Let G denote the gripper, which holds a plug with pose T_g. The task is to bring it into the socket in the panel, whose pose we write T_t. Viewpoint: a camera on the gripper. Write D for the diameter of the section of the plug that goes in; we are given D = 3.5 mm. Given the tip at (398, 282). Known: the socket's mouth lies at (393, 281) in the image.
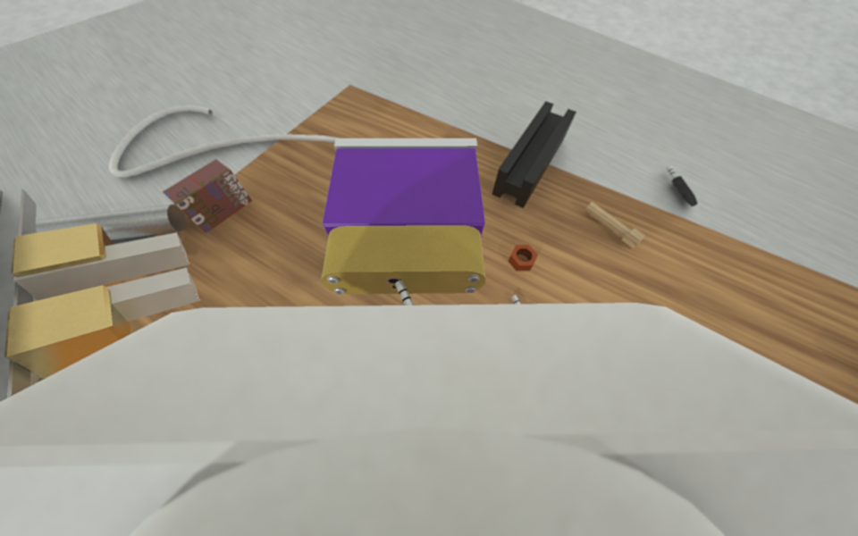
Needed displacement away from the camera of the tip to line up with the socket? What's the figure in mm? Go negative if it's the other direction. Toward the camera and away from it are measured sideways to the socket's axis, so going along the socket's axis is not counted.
+0.5
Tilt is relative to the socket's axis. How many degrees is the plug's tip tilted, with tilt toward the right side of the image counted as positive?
-23°
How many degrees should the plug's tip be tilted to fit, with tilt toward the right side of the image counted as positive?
23°
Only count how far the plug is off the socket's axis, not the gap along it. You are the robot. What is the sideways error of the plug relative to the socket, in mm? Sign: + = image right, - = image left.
+2.0 mm
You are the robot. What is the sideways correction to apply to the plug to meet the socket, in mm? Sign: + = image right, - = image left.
-2.0 mm
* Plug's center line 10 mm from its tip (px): (408, 304)
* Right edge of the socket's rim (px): (399, 281)
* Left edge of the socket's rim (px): (388, 280)
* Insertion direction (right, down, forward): [-0.02, -0.87, 0.49]
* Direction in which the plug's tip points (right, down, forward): [-0.41, -0.81, 0.42]
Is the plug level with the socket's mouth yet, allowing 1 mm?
Yes
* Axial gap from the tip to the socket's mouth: 0.6 mm
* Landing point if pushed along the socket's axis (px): (398, 280)
